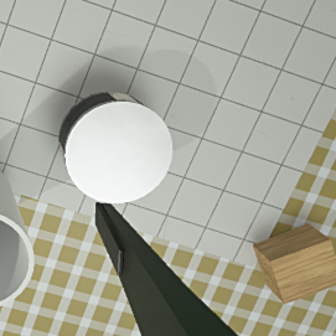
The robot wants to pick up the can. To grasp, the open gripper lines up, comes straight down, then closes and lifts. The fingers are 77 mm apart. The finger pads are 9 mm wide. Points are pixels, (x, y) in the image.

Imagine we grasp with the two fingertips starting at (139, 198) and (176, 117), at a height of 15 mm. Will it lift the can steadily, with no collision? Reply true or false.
false
